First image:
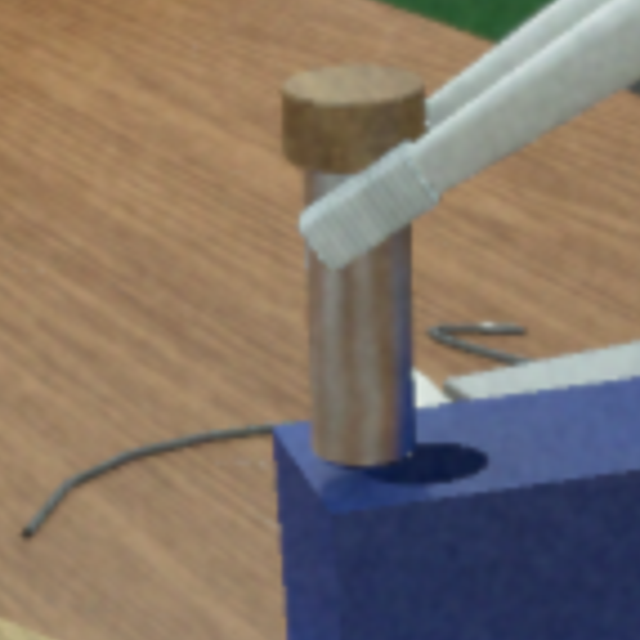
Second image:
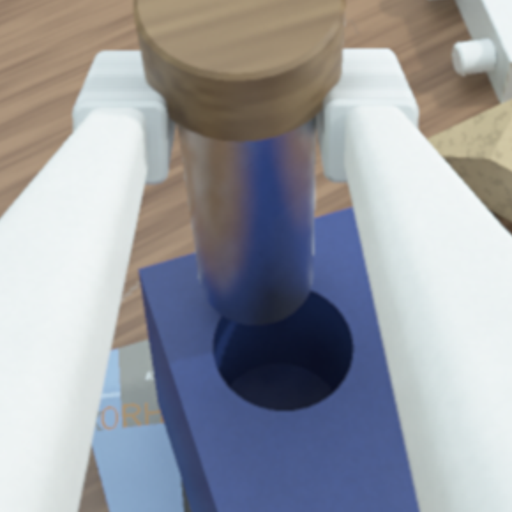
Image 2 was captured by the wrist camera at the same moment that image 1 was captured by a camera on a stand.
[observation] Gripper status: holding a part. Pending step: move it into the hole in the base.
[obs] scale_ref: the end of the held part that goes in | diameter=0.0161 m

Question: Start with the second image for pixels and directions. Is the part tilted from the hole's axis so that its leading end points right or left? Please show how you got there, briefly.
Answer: Leading end at [256, 278]
50 mm back along its center line: [242, 51]
If it were straight, that would be at [257, 38]
The difference has a component of 14.6 px left
At about 9.28 px/mm, that's 14.6 / 9.28 = 1.6 mm
Its upper end leans asin(1.6 / 50) = 2° that way, so its leading end points right
Answer: right
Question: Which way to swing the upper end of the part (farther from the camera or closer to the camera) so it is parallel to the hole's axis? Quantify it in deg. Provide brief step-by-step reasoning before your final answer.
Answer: Leading end at [256, 278]
50 mm back along its center line: [242, 51]
If it were straight, that would be at [257, 38]
The difference has a component of 13.0 px closer to the camera
At about 6.87 px/mm, that's 13.0 / 6.87 = 1.9 mm
Its upper end leans asin(1.9 / 50) = 2° that way, so its leading end points farther from the camera
Answer: farther, 2°
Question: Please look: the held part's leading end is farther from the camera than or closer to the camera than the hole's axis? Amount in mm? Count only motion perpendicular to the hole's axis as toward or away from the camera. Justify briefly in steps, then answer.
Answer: The second image: leading end at [256, 278], hole at [283, 345]
The first image: leading end at [364, 454], hole at [425, 463]
Let g be the gap along the axis, d the offset away from the second image's camera, and s the offset to the right in the second image
s ≈ -4.0 mm
In the second image it looks 9.2 mm out along the axis: 0.47 g + 0.88 d + 0.02 s = 9.2
In the first image it looks 1.9 mm out along the axis: 0.94 g + 0.04 d + 0.33 s = 1.9
Solving: g = 3.0 mm, d = 8.9 mm
Answer: farther, 8.9 mm
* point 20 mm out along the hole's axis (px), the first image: [418, 339]
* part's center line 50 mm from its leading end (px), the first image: [355, 141]
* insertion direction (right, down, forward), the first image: [0.05, 0.97, 0.24]
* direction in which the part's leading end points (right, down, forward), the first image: [0.02, 0.96, 0.27]
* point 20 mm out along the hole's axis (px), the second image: [286, 270]
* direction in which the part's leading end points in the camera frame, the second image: [0.03, 0.59, 0.80]
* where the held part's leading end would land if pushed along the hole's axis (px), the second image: [256, 289]
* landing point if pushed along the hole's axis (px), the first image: [365, 473]
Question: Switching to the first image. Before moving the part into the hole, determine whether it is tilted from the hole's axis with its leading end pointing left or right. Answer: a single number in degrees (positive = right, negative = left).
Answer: -2
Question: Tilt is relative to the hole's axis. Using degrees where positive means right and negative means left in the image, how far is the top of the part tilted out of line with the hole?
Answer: 2°
